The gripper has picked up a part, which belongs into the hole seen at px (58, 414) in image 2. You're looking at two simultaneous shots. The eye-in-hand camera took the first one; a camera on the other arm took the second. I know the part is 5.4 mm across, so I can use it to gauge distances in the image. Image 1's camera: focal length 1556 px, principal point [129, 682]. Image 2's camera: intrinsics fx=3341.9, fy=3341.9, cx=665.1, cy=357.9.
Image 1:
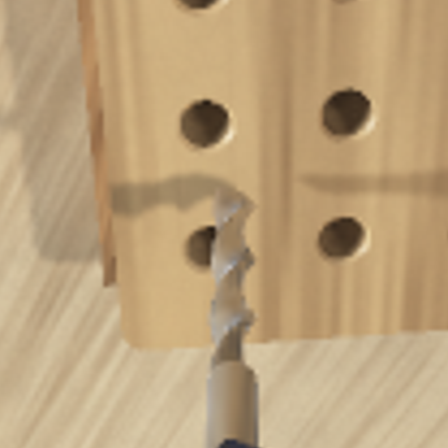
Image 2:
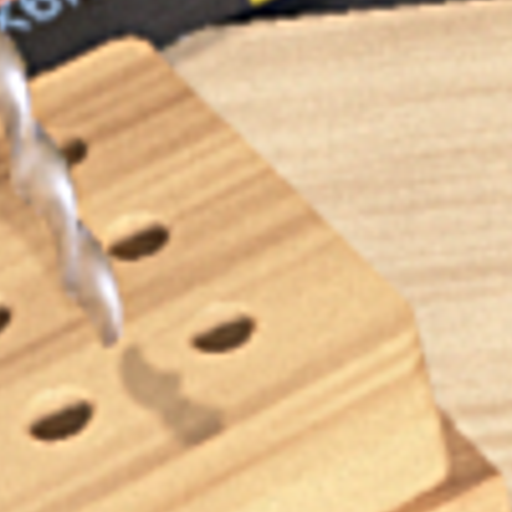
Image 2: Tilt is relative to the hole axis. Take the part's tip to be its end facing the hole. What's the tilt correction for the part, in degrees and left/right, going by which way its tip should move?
5° left
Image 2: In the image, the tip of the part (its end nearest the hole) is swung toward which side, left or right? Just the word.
right
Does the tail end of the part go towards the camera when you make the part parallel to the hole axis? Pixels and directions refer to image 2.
no
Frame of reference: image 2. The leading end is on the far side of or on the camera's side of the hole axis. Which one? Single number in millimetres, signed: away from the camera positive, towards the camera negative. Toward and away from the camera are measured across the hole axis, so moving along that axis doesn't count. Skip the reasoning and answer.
5.3
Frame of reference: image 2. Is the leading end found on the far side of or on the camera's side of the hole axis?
far side
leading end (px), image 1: [234, 199]
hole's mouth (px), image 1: [205, 126]
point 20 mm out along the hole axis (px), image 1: [214, 216]
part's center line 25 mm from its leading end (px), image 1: [233, 299]
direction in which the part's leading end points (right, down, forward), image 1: [0.06, -0.68, 0.73]
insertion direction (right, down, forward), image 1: [-0.02, -0.75, 0.66]
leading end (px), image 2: [108, 327]
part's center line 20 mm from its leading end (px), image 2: [44, 185]
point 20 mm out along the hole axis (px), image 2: [3, 256]
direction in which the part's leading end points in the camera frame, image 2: [0.16, 0.63, 0.76]
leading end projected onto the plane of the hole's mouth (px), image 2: [117, 356]
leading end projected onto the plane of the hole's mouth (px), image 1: [233, 183]
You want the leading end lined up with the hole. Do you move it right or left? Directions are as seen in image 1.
left
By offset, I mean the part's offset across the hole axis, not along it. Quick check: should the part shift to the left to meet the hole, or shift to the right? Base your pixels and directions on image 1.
It should shift to the left.
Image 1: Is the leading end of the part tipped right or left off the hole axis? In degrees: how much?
3° right
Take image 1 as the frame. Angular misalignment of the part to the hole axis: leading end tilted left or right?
right
